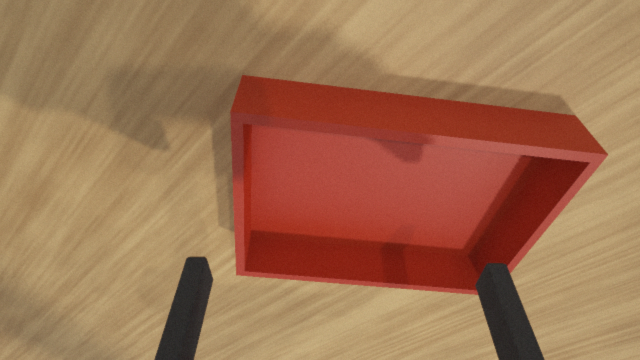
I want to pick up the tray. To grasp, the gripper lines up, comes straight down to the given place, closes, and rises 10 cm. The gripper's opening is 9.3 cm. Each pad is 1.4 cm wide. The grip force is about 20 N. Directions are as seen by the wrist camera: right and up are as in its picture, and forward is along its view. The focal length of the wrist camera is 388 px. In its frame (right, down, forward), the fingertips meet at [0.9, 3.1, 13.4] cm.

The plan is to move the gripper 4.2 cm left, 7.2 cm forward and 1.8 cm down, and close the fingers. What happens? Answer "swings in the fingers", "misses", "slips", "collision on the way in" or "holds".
misses

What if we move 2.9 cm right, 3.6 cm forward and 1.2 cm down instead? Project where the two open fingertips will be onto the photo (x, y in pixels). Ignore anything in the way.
[300, 276] and [511, 280]

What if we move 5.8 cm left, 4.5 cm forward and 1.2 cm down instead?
[112, 270] and [313, 275]

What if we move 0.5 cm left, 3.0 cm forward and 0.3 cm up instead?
[218, 244] and [437, 248]
